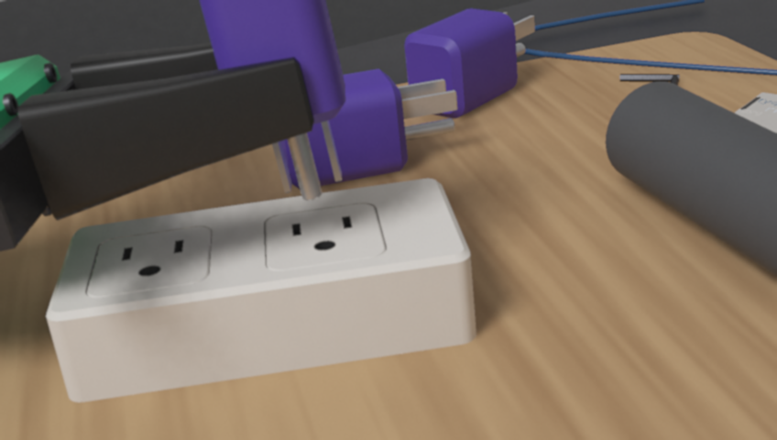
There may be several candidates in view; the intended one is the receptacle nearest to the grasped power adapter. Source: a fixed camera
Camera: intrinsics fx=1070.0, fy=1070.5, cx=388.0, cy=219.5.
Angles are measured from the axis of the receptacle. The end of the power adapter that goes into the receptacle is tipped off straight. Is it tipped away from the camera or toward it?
toward
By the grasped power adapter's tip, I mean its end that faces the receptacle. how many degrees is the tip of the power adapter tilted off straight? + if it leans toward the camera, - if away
+7°
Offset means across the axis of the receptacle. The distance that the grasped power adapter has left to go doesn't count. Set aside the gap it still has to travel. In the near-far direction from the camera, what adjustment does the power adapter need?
Move it nearer the camera.
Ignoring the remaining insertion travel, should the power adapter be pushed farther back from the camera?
No.
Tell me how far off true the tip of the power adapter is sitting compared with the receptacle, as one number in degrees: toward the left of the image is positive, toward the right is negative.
-6°
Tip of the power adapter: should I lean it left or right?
Left.
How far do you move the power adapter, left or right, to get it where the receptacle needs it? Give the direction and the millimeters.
1 mm right
